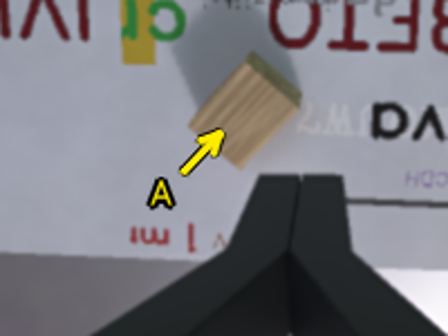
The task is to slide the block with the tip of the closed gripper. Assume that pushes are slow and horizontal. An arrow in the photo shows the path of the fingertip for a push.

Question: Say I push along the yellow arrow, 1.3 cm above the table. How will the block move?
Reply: It slides along with almost no turn.
